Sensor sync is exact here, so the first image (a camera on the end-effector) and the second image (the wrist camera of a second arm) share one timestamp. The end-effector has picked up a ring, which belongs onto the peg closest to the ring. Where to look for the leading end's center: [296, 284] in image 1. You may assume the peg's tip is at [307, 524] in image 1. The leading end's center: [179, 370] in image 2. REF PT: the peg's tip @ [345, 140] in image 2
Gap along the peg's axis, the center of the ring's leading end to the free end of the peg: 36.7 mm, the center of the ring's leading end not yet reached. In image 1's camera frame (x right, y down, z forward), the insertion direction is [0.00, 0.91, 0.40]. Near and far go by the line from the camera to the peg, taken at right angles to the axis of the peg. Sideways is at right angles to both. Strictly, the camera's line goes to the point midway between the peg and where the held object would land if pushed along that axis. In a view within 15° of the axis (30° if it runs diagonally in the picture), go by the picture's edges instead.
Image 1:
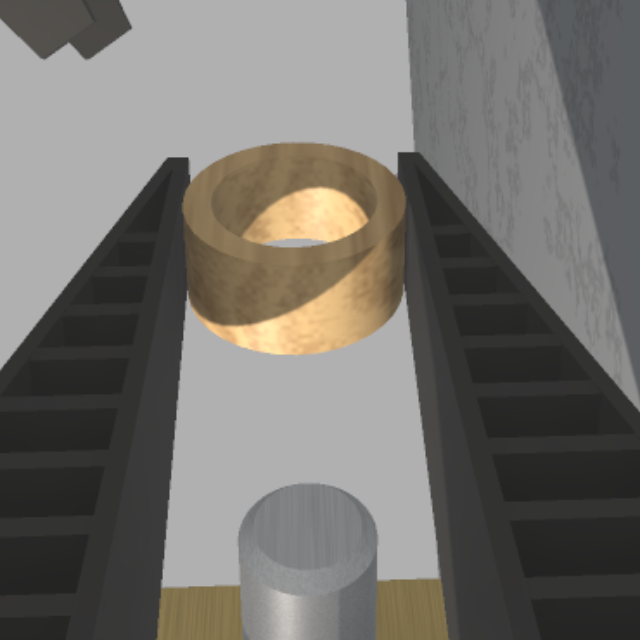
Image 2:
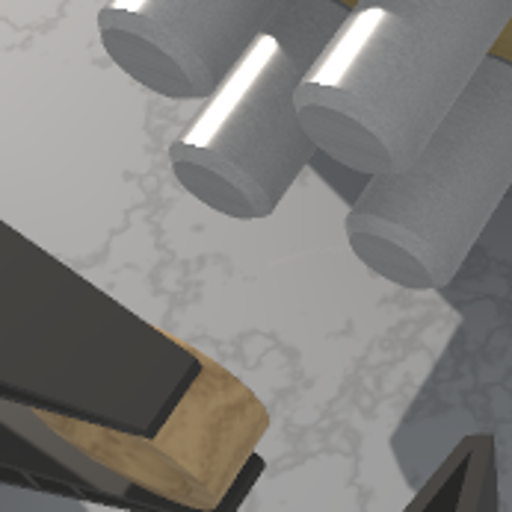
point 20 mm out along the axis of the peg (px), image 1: [305, 400]
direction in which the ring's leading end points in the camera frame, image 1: [0.00, 0.91, 0.40]
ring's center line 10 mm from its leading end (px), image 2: [129, 442]
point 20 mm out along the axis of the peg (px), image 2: [260, 262]
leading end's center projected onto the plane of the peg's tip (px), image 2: [343, 136]
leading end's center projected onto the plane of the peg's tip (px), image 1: [300, 525]

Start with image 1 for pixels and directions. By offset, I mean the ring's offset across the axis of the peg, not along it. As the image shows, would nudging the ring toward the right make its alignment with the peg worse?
No

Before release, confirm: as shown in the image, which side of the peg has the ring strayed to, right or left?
Left

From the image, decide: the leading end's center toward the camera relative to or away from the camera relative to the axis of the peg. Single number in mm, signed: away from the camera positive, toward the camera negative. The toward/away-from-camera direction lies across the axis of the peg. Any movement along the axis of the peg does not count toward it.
0.0
